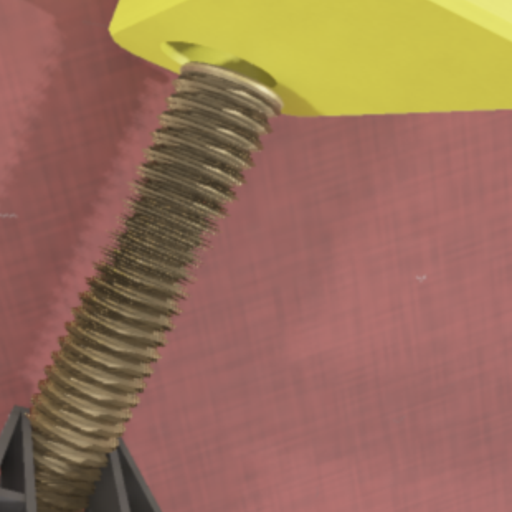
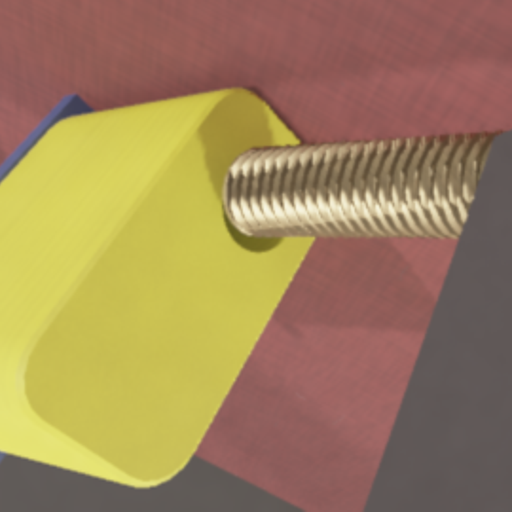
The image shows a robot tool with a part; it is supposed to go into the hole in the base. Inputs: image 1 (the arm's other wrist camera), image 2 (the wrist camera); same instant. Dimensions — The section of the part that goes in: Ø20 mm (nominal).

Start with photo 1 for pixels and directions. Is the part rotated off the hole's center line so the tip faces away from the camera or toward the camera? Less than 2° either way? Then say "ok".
ok
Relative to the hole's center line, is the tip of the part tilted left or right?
right
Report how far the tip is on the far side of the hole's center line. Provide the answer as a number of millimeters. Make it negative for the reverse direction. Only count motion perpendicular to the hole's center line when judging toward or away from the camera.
2.0
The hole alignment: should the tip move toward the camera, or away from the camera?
toward
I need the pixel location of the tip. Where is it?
(232, 83)
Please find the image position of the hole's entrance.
(217, 65)
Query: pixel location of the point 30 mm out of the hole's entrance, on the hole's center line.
(150, 228)
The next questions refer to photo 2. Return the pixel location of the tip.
(256, 191)
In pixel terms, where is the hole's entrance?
(261, 204)
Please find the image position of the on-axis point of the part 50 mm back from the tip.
(436, 186)
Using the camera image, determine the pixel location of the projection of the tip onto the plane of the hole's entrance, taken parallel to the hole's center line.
(251, 191)
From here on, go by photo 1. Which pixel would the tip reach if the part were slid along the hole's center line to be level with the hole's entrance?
(236, 74)
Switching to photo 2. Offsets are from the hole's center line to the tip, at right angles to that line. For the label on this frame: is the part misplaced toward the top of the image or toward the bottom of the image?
Top
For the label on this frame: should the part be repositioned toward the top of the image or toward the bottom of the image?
Bottom
